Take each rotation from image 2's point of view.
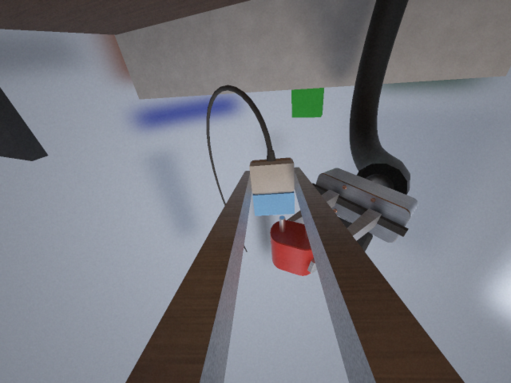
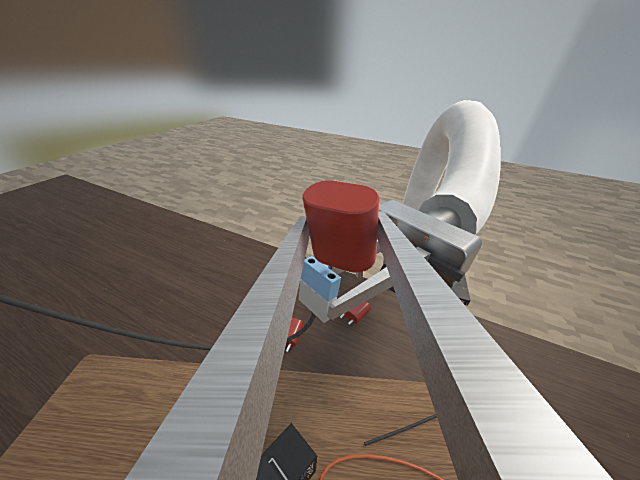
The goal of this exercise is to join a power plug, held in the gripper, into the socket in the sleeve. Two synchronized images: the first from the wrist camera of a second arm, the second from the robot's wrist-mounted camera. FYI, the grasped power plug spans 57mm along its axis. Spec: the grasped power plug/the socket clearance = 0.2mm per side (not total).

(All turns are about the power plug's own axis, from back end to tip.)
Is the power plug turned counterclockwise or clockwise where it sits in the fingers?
clockwise
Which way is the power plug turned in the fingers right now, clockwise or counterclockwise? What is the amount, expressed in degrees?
25 degrees clockwise
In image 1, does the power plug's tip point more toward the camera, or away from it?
toward
